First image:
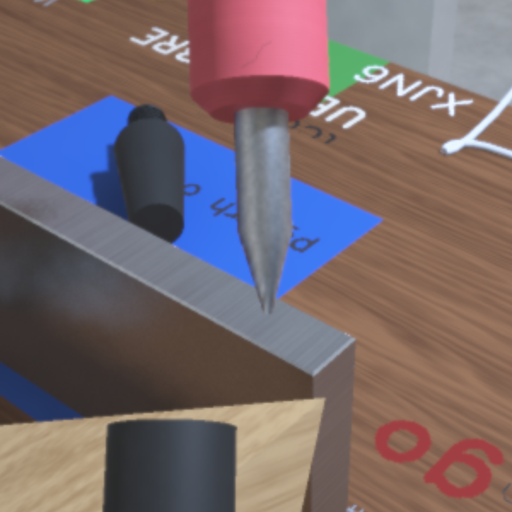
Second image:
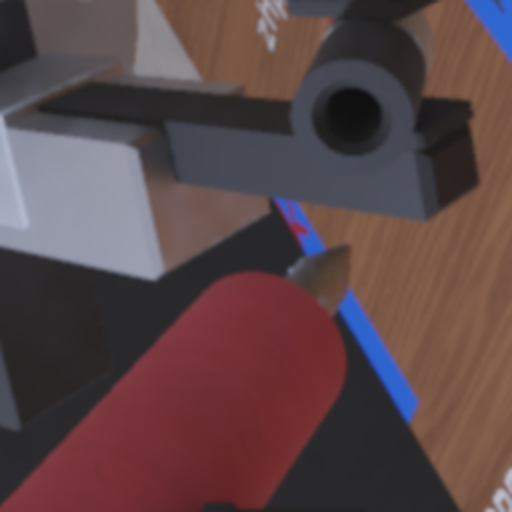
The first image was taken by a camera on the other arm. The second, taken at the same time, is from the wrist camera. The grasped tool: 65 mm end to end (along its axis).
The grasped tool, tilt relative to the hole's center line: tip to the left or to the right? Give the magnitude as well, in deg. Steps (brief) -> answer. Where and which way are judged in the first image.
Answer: Tip at (268, 314)
20 mm back along its center line: (260, 114)
If it were straight, that would be at (270, 125)
The difference has a component of 10.9 px to the left
At about 9.84 px/mm, that's 10.9 / 9.84 = 1.1 mm
Its rear end leans asin(1.1 / 20) = 3° that way, so its tip points to the right
Answer: right, 3°

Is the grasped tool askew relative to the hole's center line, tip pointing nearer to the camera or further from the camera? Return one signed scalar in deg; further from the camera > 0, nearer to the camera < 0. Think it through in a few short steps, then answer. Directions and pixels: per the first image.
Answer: Tip at (268, 314)
20 mm back along its center line: (260, 114)
If it were straight, that would be at (270, 125)
The difference has a component of 13.6 px nearer to the camera
At about 3.97 px/mm, that's 13.6 / 3.97 = 3.4 mm
Its rear end leans asin(3.4 / 20) = 10° that way, so its tip points further from the camera
Answer: 10

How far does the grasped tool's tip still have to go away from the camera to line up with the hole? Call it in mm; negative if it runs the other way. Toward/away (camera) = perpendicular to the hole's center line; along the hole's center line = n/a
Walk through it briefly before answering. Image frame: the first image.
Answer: The first image: tip at (268, 314), hole at (172, 426)
The second image: tip at (347, 247), hole at (351, 118)
Let g be the gap along the axis, d the offset away from the first image's camera, and s the offset to the right in the first image
s ≈ 9.0 mm
In the first image it looks 11.1 mm out along the axis: 0.99 g - 0.12 d + 0.01 s = 11.1
In the second image it looks 4.1 mm across the axis (right is positive): 0.82 d + 0.57 s = 4.1
Solving: g = 11.0 mm, d = -1.3 mm
Answer: 1.3
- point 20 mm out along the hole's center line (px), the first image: (179, 228)
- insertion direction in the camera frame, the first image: [0.00, 0.97, -0.26]
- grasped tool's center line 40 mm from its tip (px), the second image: (177, 459)
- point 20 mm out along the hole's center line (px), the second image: (322, 195)
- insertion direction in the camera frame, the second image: [0.20, -0.31, 0.93]
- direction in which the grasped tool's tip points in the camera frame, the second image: [0.37, -0.29, 0.88]
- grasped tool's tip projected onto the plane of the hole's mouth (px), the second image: (362, 202)
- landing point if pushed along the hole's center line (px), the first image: (266, 426)
